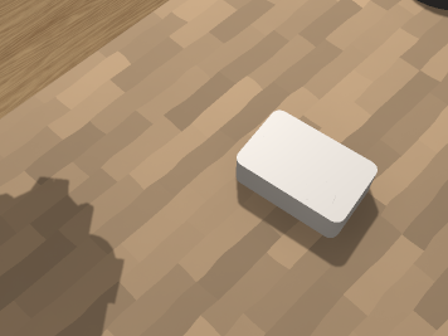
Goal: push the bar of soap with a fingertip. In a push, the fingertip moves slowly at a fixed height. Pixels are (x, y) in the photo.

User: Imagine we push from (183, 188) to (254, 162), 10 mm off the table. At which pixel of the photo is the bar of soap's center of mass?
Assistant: (304, 172)

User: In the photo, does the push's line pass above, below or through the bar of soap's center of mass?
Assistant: Above it

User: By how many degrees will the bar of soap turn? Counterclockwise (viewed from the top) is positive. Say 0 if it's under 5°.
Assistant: -22
